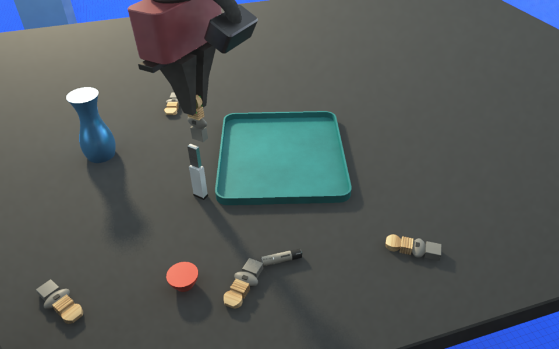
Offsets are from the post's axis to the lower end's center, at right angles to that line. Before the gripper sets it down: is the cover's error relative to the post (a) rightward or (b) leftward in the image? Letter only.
a

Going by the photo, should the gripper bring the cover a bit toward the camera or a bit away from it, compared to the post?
A bit toward the camera, 10.2 mm.

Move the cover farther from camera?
No
